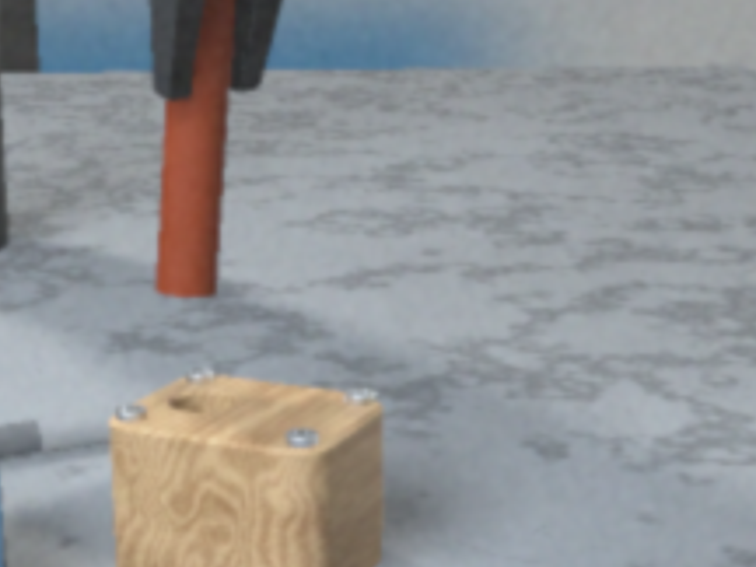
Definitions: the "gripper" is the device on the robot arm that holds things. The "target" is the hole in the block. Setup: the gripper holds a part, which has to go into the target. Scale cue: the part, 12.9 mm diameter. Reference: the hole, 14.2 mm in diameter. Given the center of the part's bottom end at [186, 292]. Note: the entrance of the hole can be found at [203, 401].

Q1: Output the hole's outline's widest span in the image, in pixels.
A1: 67 px

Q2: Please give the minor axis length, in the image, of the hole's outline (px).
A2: 20 px

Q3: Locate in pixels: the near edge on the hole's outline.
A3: [204, 411]

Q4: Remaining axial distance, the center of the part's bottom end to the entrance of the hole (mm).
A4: 22.0 mm

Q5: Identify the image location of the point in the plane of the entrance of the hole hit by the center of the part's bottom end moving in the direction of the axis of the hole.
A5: [189, 392]

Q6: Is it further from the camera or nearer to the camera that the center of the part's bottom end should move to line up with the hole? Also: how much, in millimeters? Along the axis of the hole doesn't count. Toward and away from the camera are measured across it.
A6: Can't tell exactly from this view: somewhere between 12.0 mm nearer and 1.0 mm nearer. A closer look or another angle would help.

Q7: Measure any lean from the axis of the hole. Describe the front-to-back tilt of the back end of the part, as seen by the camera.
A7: Leaning away from the camera

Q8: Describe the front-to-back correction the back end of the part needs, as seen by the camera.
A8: Leaning toward the camera
